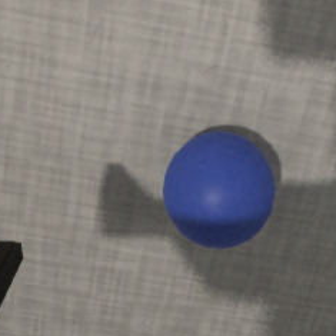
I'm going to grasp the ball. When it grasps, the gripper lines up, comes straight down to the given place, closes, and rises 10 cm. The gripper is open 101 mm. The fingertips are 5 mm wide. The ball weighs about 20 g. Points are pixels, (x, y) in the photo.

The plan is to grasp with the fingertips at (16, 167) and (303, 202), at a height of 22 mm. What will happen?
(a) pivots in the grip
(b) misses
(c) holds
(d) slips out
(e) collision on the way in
c
